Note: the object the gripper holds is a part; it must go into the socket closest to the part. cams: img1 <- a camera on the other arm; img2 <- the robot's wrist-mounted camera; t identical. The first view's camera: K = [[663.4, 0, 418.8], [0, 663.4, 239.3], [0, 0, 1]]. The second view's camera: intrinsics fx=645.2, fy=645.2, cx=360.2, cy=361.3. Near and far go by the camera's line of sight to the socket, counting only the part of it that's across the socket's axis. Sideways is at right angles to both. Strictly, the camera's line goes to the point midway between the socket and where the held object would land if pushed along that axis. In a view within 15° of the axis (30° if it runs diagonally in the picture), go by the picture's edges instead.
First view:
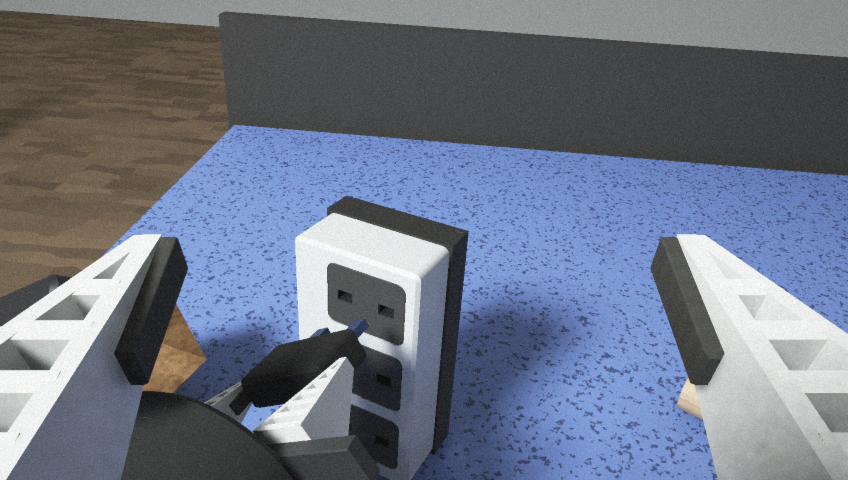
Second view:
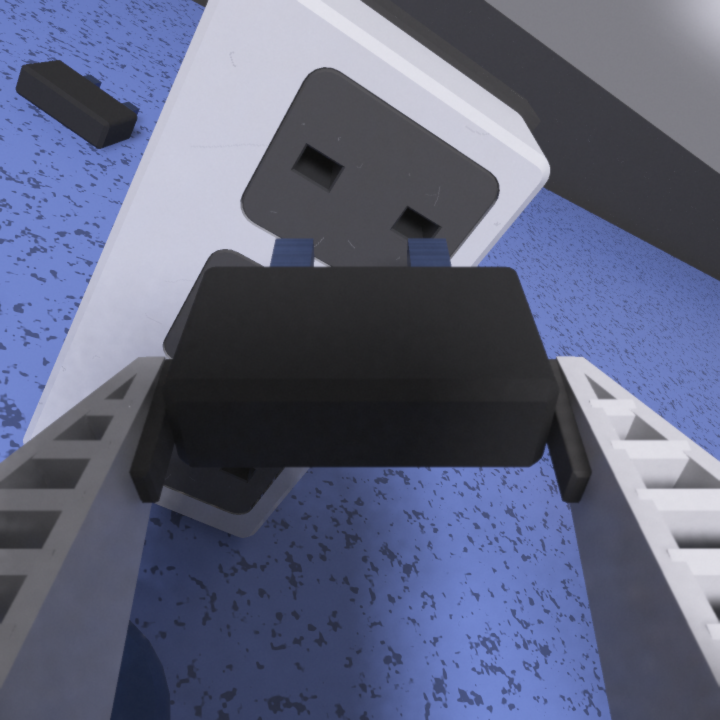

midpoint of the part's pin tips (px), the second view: (360, 247)
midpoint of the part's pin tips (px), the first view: (343, 327)
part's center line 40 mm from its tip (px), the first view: (289, 383)
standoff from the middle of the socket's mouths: 17.7 mm

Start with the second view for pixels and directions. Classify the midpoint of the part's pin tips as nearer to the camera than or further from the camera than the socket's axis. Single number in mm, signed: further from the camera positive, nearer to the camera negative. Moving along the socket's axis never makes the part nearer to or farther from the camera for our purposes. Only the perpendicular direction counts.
1.4
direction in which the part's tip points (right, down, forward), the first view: [0.43, -0.44, 0.79]

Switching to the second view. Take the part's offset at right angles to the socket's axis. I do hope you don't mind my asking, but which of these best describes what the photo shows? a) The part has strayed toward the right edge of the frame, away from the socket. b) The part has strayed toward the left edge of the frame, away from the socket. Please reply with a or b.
b

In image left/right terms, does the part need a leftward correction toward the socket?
No

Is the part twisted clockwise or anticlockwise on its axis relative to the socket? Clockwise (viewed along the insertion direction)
anticlockwise

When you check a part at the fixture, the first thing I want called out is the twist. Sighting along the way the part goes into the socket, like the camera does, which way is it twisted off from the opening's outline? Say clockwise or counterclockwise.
counterclockwise
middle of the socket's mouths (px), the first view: (365, 304)
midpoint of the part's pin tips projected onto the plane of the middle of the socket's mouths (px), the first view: (364, 307)

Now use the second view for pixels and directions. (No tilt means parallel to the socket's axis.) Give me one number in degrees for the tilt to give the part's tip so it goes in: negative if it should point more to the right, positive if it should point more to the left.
-2°

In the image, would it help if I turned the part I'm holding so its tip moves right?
Yes
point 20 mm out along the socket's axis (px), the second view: (365, 246)
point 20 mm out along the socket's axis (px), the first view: (340, 327)
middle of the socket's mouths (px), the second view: (368, 199)

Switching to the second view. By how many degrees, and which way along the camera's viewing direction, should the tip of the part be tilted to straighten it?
2° away from the camera

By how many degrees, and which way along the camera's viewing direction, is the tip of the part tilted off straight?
2° toward the camera
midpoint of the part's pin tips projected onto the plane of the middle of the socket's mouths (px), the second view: (363, 205)

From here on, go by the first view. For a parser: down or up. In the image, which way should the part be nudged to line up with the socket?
up

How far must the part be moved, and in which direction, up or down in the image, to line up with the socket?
0.9 mm up
